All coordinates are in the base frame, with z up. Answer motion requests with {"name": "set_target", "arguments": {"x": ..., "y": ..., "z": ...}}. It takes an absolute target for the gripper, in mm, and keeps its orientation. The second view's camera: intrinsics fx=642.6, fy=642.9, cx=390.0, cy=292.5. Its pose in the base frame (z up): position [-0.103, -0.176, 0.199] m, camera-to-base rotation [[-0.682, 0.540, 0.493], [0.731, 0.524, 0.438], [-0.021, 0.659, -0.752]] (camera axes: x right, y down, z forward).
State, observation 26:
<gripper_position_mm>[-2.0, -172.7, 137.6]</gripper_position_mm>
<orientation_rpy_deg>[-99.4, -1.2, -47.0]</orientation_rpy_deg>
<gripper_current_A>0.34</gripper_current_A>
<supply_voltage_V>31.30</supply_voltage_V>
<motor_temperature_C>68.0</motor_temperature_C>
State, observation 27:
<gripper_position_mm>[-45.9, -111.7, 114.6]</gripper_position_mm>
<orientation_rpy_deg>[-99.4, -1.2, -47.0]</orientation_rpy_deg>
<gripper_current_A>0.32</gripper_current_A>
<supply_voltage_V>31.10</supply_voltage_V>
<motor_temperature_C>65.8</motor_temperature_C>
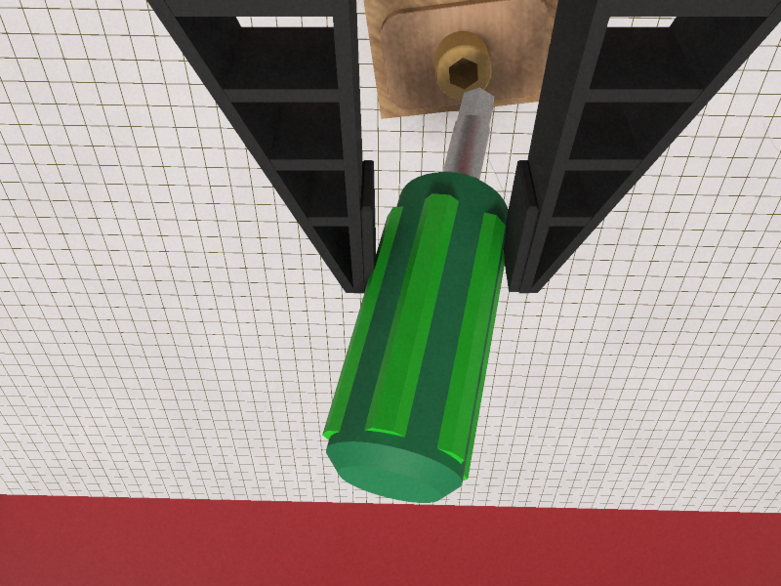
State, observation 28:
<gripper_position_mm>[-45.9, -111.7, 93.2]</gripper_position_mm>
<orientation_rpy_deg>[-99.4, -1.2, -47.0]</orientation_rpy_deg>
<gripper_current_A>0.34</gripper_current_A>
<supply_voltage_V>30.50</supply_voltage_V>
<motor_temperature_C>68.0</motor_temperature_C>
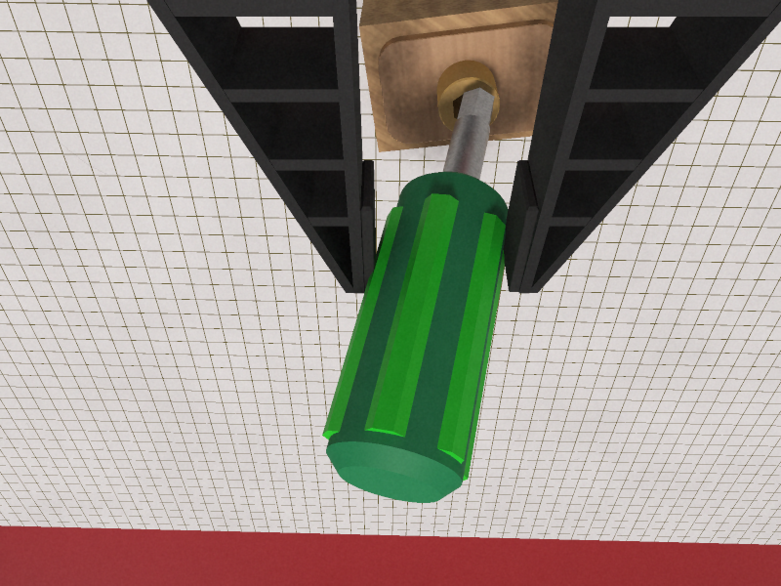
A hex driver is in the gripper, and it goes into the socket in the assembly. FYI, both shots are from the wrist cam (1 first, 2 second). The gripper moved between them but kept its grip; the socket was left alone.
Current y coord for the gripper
-111.7 mm
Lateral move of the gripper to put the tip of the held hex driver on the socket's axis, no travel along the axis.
{"name": "set_target", "arguments": {"x": -41.9, "y": -110.5, "z": 93.2}}
